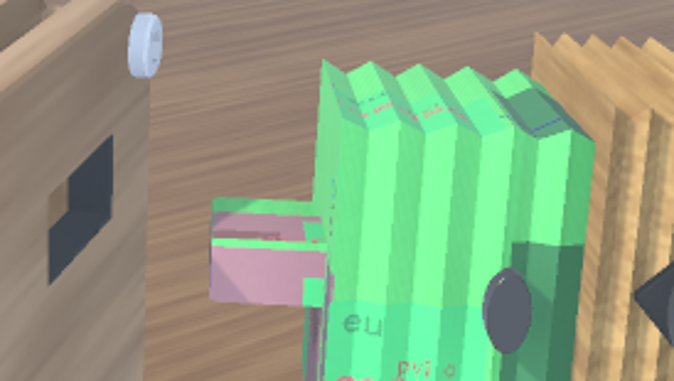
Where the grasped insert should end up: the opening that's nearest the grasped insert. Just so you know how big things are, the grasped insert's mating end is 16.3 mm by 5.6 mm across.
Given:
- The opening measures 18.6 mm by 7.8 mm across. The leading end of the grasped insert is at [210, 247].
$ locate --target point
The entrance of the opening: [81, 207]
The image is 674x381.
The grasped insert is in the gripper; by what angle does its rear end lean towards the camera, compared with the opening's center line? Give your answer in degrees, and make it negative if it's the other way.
-14

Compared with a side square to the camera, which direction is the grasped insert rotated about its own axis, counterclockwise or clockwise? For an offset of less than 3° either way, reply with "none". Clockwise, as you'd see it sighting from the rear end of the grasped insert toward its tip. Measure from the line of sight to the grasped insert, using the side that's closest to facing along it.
Counterclockwise

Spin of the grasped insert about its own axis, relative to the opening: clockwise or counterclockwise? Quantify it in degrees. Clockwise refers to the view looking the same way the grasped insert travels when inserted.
Clockwise, 7°

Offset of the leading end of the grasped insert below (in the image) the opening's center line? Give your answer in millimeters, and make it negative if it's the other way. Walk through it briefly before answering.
Tip at [210, 247], opening at [81, 207]
Gap along the axis ≈ 12.4 mm
Pushed straight in, it lands at [76, 230]
Its miss has a component of 23.6 px down in the image
Scale that way ≈ 11.16 px/mm
Offset = 23.6 / 11.16 = 2.1 mm
Answer: 2.1
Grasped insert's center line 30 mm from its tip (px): [548, 264]
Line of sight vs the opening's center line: 74°
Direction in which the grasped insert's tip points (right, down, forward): [-1.00, -0.05, -0.02]
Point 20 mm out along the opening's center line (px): [299, 233]
